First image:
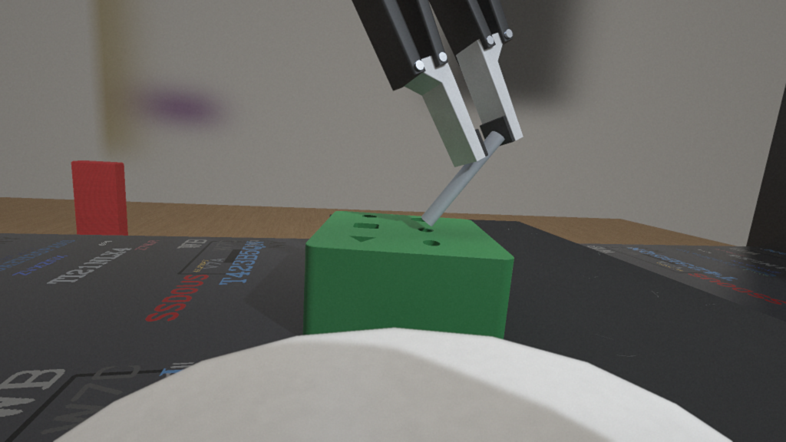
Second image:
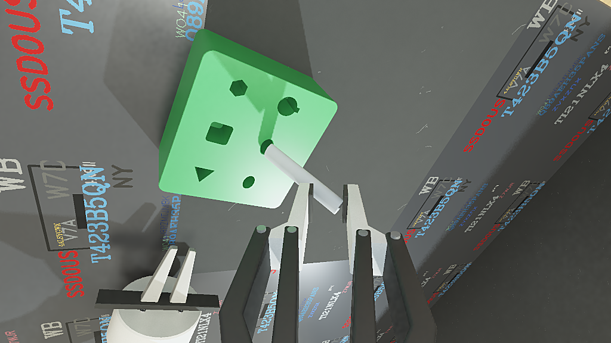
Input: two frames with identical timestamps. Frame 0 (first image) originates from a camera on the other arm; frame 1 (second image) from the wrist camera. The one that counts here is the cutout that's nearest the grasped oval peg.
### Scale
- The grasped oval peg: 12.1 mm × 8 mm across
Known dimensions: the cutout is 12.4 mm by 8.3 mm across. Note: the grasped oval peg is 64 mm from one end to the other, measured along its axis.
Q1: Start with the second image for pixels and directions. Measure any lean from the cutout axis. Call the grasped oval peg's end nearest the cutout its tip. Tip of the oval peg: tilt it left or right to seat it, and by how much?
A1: Right by 24°
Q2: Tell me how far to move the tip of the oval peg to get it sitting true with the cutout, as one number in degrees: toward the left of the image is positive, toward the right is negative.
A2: -24°
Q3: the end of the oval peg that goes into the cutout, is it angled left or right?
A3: left
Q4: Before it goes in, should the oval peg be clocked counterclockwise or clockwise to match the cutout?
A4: clockwise
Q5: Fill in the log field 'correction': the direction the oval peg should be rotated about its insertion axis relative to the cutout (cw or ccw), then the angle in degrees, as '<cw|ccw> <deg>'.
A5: cw 9
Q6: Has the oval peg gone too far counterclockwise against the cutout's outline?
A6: Yes
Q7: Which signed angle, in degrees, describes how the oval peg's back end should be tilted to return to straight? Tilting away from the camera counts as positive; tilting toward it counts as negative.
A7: -26°
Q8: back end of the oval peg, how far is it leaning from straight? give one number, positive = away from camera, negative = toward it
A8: +26°
